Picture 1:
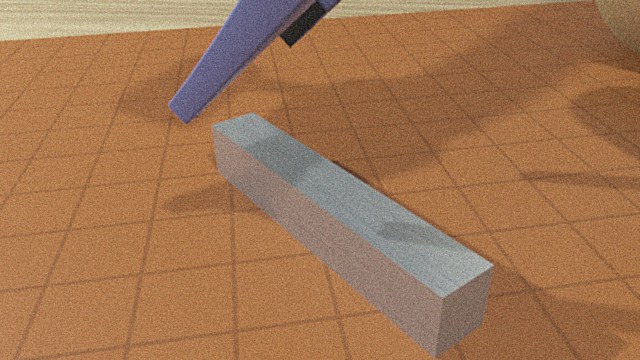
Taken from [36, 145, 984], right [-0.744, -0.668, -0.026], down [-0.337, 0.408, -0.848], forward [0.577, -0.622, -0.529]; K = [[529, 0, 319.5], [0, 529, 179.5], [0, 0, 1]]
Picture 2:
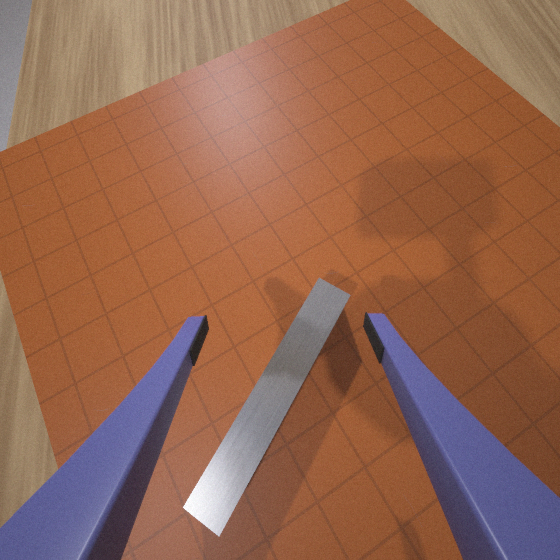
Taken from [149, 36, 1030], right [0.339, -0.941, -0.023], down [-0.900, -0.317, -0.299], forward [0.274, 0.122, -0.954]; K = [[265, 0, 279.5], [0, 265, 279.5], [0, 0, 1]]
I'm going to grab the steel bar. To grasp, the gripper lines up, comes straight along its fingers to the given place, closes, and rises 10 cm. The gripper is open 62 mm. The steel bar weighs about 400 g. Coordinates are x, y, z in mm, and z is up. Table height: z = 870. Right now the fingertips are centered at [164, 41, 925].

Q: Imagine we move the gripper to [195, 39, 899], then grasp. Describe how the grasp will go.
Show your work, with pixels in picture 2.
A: Open fingertips: [250, 275] and [369, 272]
Their height above the table: 29 mm
Way in: clear.
Between the pads: nothing. They close 6 mm to the side of it.
Answer: The fingers miss it, and close on air.

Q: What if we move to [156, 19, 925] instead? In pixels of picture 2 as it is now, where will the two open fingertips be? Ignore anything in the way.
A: [251, 360] and [415, 358]

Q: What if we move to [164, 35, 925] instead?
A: [223, 327] and [380, 325]
